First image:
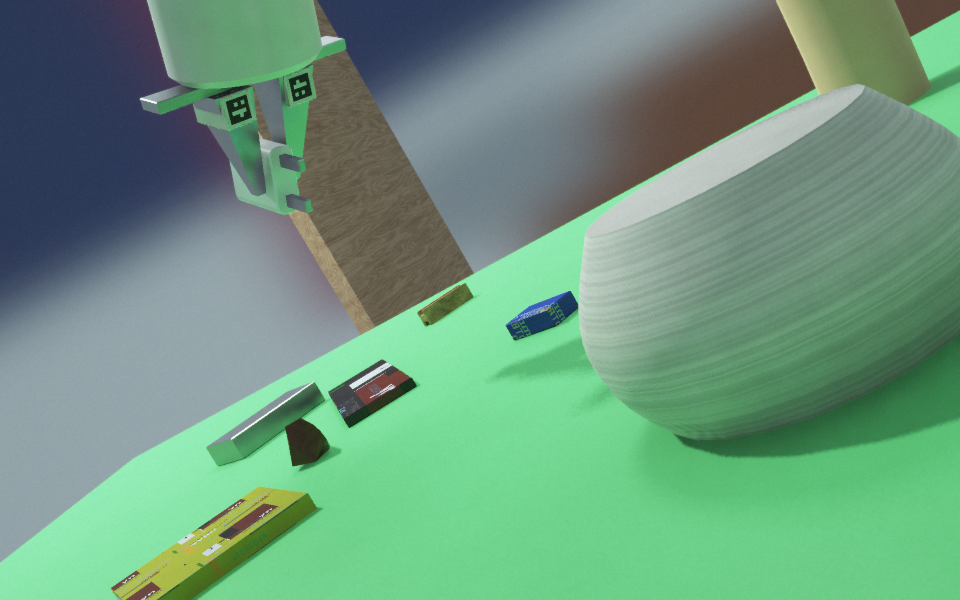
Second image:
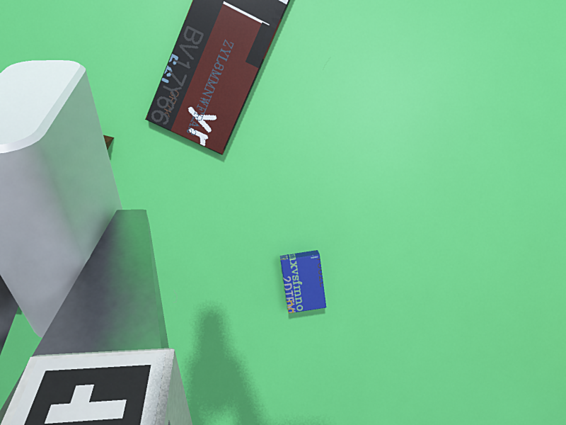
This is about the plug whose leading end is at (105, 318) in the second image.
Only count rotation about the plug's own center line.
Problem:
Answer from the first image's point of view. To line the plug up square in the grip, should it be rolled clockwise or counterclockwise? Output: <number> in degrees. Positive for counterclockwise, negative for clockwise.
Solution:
5
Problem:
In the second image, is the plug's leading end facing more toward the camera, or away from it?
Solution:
away
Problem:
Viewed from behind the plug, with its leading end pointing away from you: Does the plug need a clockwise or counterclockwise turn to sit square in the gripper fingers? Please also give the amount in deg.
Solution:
5° clockwise
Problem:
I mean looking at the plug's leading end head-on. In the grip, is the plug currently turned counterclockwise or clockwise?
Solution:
clockwise
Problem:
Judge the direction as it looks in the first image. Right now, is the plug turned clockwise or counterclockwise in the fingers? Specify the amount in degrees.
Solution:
5° clockwise
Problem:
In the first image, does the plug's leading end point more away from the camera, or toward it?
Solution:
toward
